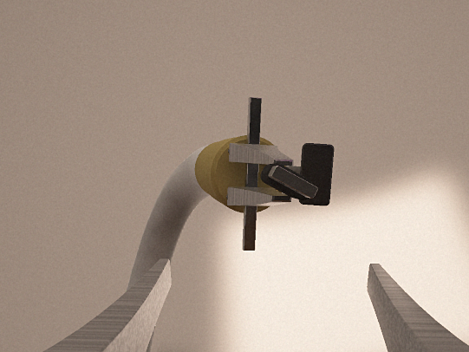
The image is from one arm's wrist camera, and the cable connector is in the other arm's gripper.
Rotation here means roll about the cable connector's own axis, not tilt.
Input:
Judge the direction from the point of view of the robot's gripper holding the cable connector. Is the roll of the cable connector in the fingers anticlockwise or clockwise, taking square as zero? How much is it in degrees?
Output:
anticlockwise, 25.8°
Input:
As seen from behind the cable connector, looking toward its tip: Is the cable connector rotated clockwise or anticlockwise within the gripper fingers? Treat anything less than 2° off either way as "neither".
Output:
anticlockwise
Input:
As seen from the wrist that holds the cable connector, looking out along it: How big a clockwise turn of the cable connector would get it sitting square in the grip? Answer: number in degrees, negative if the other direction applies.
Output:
+25.8
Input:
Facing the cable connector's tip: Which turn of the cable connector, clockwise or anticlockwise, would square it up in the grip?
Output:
anticlockwise
